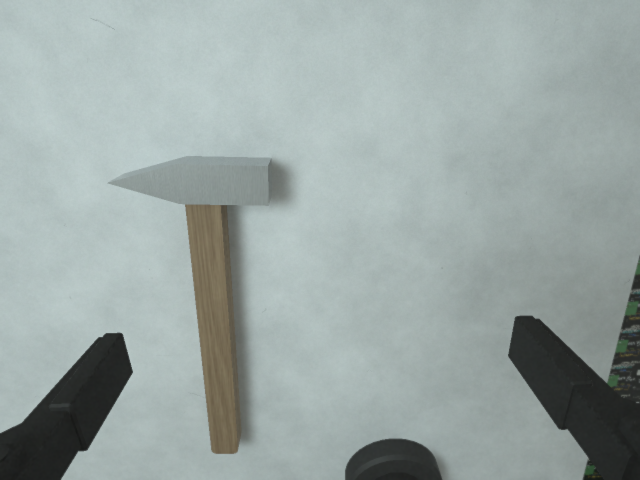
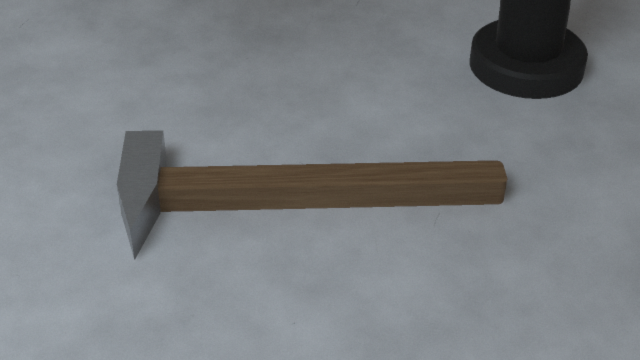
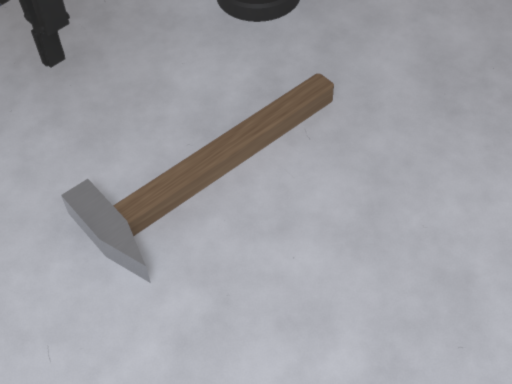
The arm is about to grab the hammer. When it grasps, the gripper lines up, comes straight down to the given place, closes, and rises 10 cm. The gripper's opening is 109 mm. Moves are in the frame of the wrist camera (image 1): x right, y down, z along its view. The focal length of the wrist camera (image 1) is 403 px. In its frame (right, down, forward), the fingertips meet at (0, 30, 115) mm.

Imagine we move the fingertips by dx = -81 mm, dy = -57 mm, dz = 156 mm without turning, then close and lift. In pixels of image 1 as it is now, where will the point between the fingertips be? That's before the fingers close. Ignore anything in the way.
(200, 199)

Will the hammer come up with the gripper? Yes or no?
Yes
